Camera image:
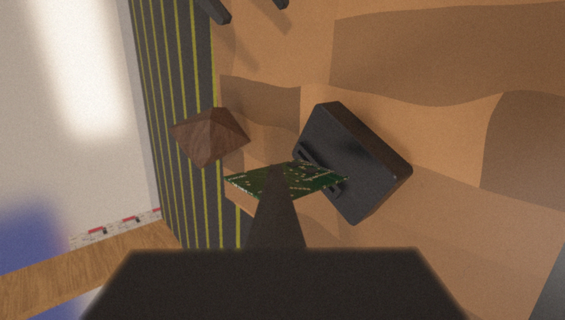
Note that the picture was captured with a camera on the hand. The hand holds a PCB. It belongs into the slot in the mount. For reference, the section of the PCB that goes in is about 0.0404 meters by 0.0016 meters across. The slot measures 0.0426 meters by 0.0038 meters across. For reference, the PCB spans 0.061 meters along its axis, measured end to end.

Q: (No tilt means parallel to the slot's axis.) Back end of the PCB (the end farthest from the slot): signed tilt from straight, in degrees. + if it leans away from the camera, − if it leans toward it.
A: -5°
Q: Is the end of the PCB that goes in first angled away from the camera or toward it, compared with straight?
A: away
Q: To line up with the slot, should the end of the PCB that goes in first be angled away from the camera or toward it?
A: toward
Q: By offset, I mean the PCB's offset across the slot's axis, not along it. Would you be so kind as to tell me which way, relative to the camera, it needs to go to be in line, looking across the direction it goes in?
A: Away from the camera
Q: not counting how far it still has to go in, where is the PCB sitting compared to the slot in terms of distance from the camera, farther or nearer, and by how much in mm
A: nearer, 21.1 mm
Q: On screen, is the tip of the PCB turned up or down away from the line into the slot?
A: down
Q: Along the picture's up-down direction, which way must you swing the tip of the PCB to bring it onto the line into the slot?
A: Upward
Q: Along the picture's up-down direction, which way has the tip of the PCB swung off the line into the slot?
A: Downward
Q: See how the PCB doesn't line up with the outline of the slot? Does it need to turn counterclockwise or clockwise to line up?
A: clockwise
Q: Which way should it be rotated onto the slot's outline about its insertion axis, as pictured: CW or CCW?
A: CW
